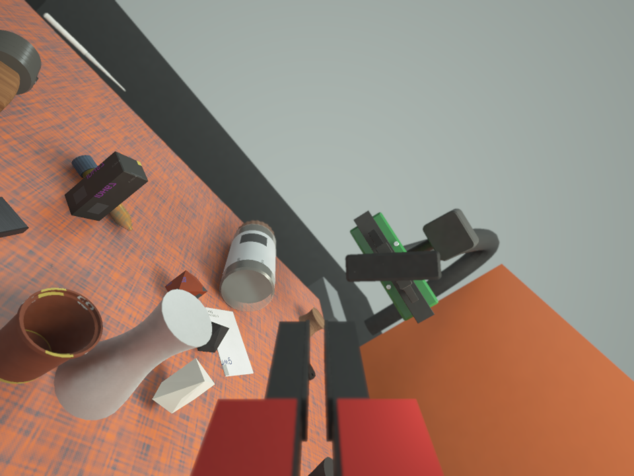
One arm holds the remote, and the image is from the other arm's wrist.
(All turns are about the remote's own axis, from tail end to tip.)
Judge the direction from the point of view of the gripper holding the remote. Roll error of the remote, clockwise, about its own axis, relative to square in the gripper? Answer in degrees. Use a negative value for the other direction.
-29
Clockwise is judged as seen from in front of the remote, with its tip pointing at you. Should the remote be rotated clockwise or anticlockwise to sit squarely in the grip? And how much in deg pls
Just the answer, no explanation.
anticlockwise, 29 degrees
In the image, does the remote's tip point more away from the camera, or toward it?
toward
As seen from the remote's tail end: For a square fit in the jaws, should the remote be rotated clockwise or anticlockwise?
clockwise
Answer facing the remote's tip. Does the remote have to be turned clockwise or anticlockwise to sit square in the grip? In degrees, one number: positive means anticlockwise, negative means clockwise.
29
